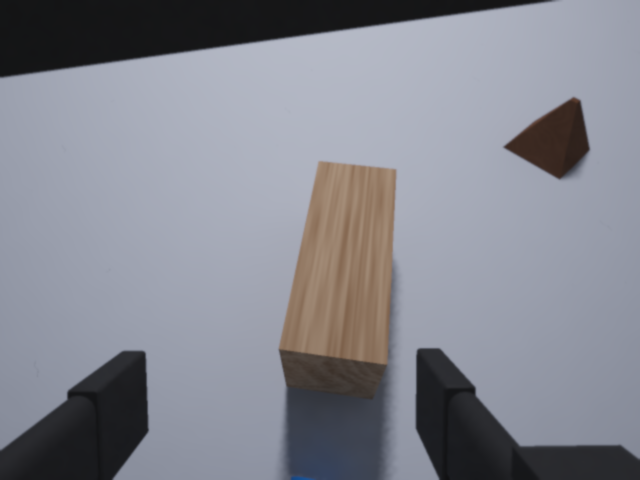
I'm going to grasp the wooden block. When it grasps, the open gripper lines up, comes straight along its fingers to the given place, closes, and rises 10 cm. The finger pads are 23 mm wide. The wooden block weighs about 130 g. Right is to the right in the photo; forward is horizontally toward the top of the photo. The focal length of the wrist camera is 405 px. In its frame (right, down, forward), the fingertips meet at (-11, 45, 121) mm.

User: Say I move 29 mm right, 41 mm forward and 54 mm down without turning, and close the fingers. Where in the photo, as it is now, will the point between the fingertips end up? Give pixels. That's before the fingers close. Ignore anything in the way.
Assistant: (358, 333)

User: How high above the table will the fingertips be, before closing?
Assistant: 24 mm

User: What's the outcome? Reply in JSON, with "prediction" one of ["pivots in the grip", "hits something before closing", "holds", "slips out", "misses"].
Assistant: {"prediction": "holds"}

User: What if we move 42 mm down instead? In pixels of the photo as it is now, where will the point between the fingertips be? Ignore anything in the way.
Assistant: (289, 421)

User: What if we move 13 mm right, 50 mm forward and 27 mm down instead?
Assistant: (323, 288)
